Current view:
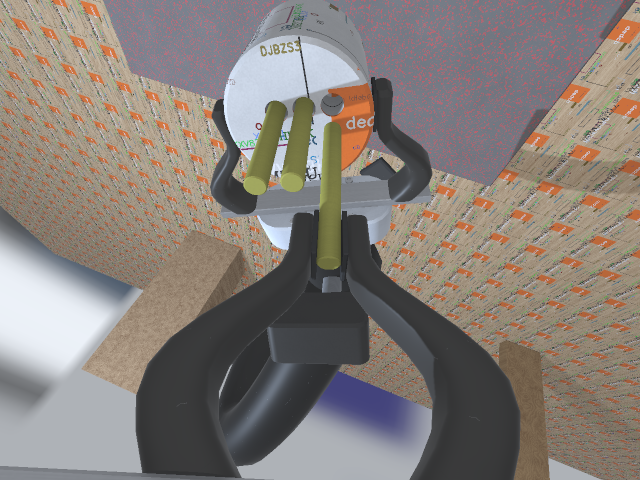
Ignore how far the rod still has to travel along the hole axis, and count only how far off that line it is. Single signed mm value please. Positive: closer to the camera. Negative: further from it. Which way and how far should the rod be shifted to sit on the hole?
10

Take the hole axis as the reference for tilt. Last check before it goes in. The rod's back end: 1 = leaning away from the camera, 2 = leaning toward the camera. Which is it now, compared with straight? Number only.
1
